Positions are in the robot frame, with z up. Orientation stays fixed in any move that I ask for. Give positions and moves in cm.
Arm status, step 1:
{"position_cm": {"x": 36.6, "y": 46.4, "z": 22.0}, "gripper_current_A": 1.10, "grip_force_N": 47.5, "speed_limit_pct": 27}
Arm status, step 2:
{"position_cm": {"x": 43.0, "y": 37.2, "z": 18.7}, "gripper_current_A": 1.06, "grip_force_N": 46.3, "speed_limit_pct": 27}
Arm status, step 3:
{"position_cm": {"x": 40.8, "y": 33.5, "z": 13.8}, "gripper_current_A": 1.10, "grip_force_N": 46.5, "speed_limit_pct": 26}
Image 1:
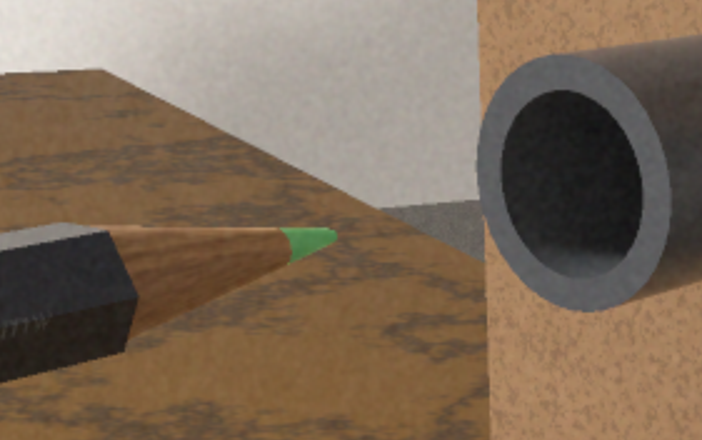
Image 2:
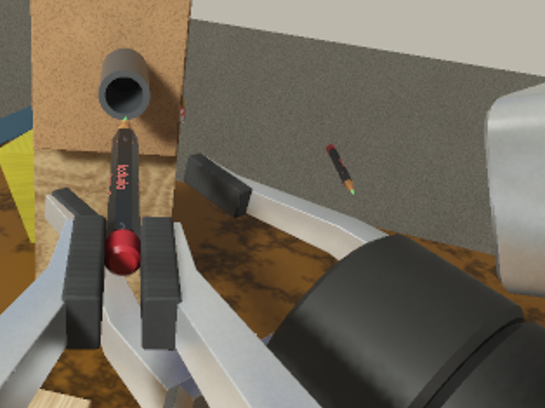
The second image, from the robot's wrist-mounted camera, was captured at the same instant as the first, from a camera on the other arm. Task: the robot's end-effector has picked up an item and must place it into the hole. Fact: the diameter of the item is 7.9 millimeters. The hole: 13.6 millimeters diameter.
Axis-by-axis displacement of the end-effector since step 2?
{"x": -2.2, "y": -3.7, "z": -4.9}
